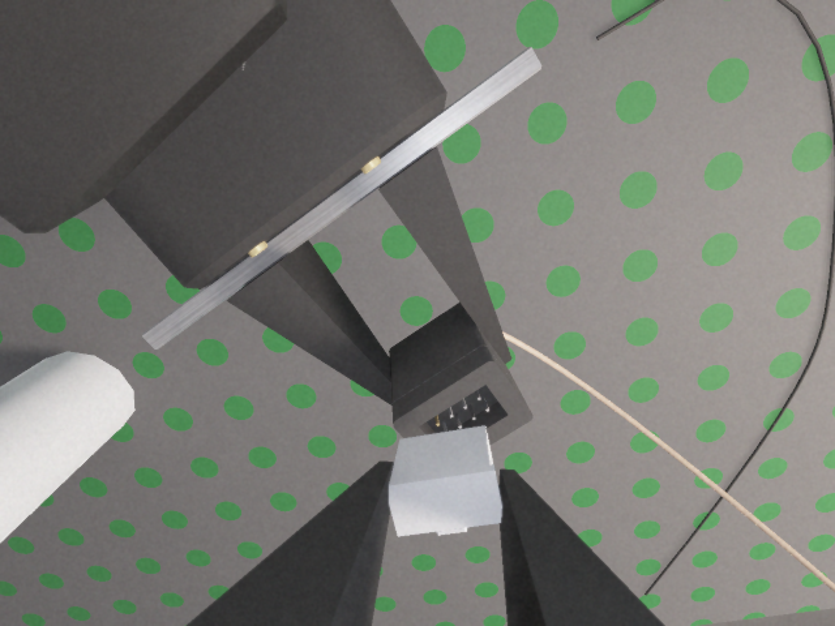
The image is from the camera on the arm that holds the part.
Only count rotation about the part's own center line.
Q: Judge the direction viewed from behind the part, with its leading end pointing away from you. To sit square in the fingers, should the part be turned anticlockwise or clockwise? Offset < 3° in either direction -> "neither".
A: clockwise
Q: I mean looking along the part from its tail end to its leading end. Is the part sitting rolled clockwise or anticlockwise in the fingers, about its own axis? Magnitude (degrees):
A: anticlockwise, 14°
